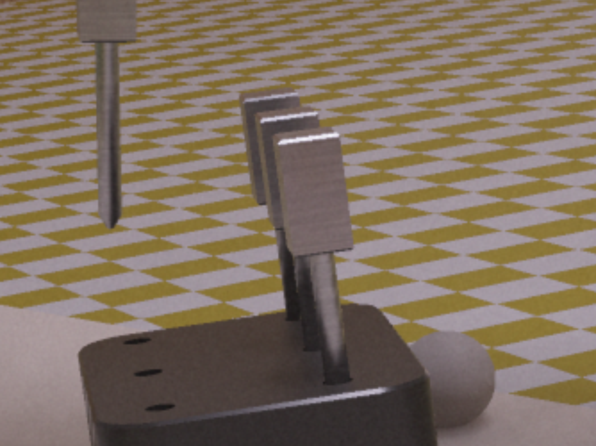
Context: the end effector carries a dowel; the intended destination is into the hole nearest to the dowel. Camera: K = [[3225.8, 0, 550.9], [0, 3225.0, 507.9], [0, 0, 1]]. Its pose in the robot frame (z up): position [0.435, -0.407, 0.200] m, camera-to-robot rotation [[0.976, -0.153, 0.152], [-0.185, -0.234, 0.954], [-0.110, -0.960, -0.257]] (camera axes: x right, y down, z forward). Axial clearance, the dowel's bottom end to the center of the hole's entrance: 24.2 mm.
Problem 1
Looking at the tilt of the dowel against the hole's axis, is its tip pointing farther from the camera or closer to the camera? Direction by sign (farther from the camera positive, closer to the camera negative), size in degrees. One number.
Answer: 3
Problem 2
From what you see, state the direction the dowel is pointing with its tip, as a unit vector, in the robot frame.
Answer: [-0.12, 0.06, -0.99]
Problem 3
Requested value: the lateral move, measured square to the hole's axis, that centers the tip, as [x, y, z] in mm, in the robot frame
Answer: [2.1, 1.6, 0.0]
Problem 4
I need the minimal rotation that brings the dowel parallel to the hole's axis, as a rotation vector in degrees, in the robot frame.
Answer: [-3, -7, 0]
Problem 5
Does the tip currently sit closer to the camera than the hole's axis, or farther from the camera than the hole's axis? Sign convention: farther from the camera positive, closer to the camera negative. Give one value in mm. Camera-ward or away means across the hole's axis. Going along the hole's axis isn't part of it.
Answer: -1.7
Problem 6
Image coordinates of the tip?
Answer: (110, 228)
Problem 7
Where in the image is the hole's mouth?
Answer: (137, 341)
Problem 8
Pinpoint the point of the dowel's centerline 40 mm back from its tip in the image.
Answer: (106, 31)
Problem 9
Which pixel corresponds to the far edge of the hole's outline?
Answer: (137, 338)
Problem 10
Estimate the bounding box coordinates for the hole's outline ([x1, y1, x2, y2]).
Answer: [123, 338, 151, 344]
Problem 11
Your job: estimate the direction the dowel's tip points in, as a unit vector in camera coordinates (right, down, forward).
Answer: [-0.02, 0.96, 0.29]
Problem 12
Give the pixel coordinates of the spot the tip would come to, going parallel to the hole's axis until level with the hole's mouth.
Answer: (127, 344)
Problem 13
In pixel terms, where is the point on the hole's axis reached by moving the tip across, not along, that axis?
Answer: (120, 225)
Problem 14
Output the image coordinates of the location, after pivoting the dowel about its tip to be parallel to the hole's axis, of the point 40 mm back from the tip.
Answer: (81, 31)
